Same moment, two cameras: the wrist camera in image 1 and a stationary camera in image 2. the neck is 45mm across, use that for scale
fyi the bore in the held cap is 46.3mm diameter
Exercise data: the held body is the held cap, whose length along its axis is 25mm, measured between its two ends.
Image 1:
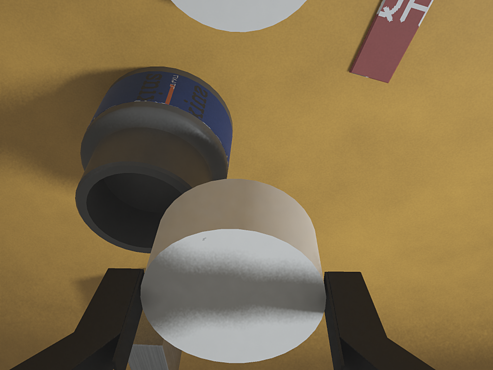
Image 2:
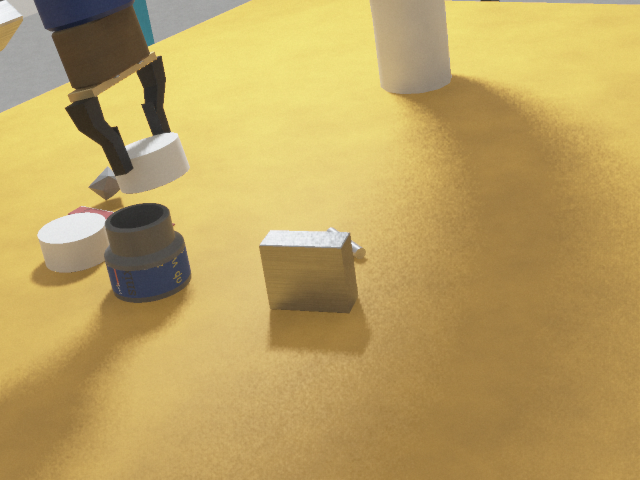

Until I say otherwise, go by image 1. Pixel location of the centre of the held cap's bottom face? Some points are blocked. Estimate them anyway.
(236, 246)
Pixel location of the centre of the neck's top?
(140, 213)
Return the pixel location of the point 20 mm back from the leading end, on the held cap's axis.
(233, 291)
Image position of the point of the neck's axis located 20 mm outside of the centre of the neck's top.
(125, 259)
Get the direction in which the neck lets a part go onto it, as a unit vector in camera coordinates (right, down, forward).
[0.05, -0.67, 0.74]
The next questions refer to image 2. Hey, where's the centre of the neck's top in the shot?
(136, 216)
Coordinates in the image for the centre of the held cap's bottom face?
(155, 178)
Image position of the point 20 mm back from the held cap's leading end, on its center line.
(145, 152)
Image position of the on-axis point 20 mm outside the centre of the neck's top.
(130, 189)
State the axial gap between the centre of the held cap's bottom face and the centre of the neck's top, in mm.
12.8 mm
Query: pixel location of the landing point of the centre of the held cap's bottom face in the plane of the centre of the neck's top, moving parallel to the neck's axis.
(159, 195)
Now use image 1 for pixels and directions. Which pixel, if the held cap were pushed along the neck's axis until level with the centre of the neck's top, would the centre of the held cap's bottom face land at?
(239, 217)
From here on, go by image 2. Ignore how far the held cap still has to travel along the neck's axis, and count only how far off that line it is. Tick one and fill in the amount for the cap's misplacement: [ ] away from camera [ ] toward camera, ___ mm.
Away from camera, 28.9 mm
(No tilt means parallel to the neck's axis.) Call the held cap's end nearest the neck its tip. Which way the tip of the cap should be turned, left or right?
It should be turned to the left.
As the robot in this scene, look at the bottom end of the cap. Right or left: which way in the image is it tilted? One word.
right
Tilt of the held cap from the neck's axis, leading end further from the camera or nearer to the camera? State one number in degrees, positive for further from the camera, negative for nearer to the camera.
-7
